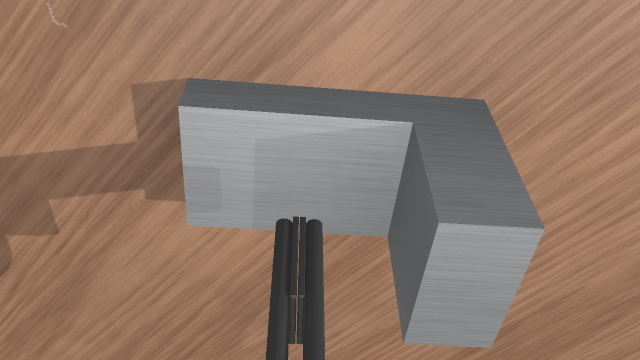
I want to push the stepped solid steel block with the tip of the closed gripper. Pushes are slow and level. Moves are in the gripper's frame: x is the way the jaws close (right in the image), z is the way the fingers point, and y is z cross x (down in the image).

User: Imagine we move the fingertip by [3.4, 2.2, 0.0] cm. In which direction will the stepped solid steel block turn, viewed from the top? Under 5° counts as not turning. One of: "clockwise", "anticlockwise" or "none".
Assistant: anticlockwise
